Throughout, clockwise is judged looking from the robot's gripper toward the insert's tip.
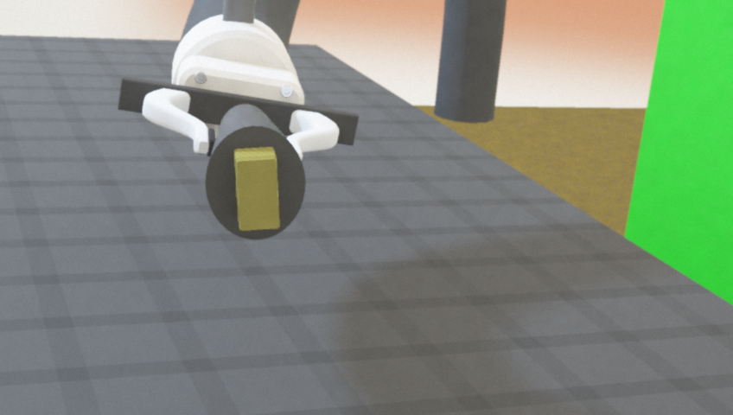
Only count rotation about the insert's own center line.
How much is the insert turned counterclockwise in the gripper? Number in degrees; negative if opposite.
-12
